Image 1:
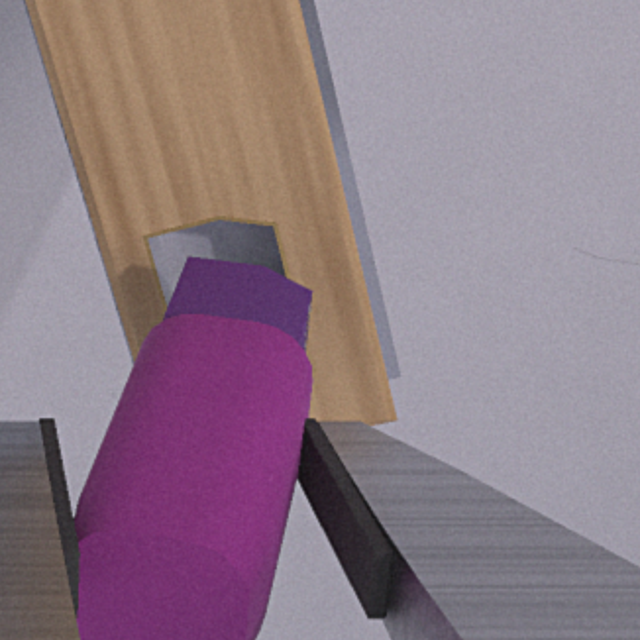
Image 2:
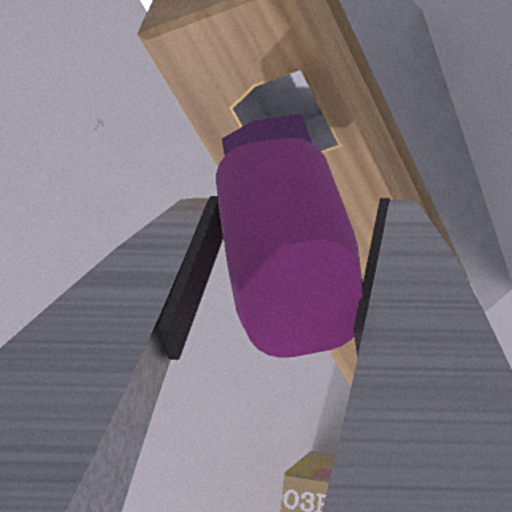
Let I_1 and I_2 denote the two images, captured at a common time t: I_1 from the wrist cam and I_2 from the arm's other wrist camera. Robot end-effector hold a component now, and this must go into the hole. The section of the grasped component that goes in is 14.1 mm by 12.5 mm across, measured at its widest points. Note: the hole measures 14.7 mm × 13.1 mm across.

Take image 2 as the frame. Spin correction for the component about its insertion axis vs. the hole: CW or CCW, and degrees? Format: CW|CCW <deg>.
CCW 18

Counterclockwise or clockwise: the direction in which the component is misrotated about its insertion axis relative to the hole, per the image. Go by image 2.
clockwise

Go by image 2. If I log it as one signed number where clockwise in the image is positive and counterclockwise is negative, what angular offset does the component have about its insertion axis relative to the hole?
18°

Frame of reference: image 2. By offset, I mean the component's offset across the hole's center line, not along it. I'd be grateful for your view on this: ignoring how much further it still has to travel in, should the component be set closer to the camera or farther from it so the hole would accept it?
closer

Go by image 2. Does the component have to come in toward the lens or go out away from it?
in

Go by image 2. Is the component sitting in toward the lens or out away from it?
out

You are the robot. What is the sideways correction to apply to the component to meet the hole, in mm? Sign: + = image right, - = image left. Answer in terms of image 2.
+1.4 mm

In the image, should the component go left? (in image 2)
No

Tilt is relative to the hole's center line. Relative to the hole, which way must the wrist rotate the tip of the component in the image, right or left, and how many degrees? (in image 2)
Right, 9 degrees

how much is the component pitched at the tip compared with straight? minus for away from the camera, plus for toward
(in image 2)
-11°

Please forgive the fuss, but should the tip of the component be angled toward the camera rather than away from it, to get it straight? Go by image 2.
Yes

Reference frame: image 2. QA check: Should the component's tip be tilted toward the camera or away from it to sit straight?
The tip should be tilted 11° toward the camera.
